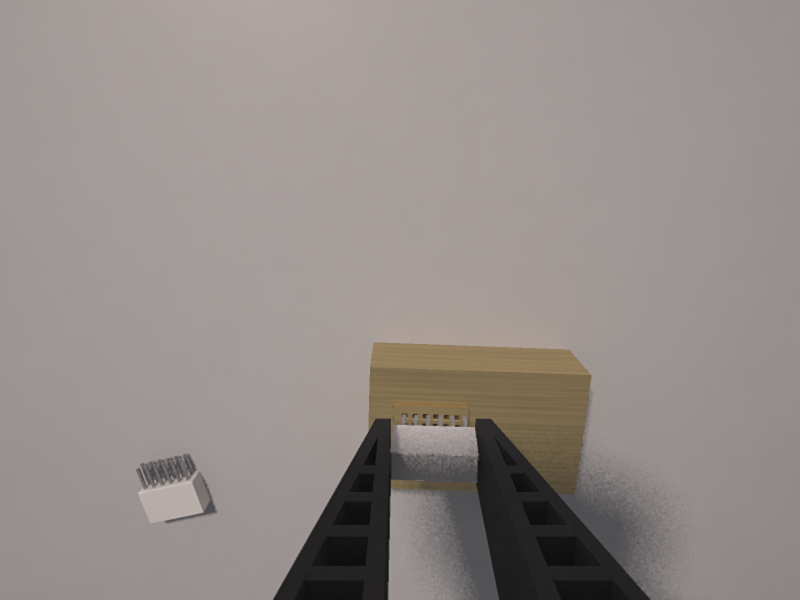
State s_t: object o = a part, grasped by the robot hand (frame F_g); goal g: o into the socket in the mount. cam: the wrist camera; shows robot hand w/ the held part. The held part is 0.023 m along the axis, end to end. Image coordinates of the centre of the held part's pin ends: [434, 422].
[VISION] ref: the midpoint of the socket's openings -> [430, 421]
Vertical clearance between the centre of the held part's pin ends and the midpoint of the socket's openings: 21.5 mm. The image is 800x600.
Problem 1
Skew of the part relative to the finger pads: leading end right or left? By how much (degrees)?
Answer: Right, 4°
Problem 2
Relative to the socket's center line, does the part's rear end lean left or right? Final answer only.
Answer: Left
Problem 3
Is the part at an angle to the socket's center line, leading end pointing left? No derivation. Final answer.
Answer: No
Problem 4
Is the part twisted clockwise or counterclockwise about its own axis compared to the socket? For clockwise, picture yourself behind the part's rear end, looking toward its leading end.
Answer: Counterclockwise
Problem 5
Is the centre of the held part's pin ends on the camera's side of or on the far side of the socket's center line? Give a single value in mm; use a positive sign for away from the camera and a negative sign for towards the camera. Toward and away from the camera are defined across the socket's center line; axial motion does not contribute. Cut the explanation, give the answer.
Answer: -10.9
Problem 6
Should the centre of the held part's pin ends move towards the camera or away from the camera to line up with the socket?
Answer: Away
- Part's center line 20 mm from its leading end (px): [433, 460]
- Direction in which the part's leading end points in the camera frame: [0.06, -0.27, 0.96]
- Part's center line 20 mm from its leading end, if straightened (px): [438, 459]
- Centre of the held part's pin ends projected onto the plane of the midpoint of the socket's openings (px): [430, 391]
